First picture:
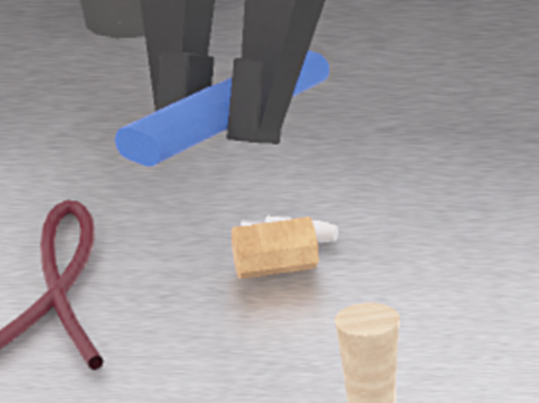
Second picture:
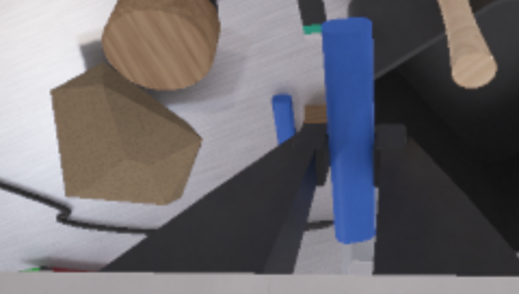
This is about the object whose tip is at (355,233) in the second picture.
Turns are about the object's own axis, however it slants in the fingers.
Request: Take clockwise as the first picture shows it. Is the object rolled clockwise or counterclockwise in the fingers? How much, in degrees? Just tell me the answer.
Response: clockwise, 13°
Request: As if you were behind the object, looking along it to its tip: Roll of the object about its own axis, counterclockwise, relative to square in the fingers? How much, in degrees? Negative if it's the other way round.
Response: 13
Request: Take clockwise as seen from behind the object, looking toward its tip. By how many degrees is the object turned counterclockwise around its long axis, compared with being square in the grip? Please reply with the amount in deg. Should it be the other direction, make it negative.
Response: 13
